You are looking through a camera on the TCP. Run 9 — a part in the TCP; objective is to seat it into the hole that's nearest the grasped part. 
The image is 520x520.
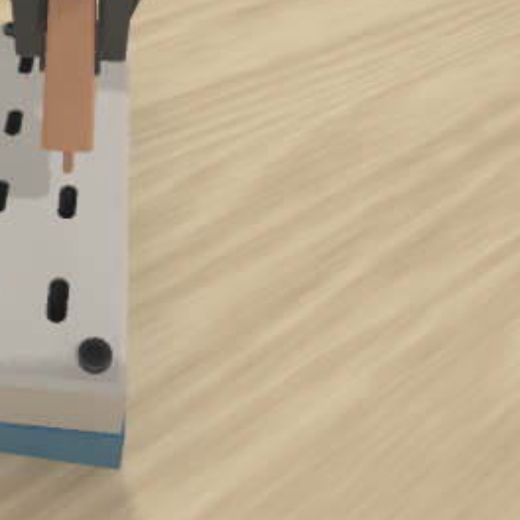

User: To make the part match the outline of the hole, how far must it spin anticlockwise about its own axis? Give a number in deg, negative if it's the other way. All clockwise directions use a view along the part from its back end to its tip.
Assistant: 0

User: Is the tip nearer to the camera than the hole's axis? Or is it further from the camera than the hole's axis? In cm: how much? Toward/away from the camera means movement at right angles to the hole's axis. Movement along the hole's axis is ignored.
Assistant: 0.0 cm

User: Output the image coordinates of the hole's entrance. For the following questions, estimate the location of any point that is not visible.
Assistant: (67, 201)

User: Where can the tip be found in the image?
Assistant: (68, 160)

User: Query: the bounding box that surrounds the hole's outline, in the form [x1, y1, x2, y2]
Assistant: [59, 186, 75, 217]

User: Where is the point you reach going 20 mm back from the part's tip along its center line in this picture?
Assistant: (71, 79)

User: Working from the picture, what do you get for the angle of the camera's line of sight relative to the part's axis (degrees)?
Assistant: 45°

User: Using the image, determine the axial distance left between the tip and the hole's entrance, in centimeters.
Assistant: 1.2 cm

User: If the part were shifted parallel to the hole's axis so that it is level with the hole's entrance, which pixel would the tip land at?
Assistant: (67, 201)

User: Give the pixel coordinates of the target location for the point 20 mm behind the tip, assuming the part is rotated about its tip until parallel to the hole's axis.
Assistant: (71, 79)

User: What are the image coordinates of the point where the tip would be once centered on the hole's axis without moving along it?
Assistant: (68, 160)
